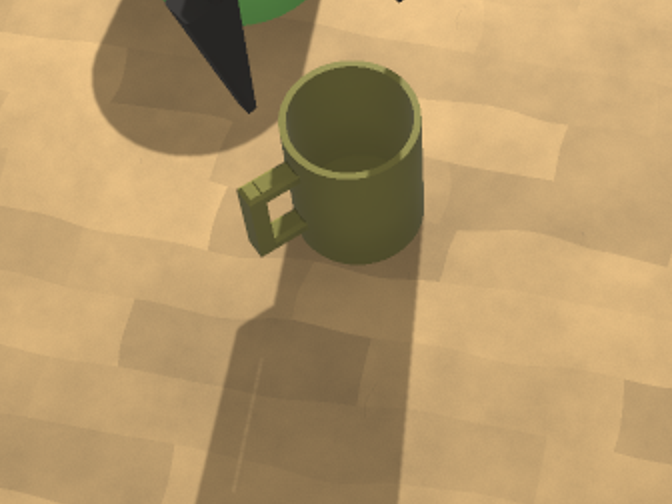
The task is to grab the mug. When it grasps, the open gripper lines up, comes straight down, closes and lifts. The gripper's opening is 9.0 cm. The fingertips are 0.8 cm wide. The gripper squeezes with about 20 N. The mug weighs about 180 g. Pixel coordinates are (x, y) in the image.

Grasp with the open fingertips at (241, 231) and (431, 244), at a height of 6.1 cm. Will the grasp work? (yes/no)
no
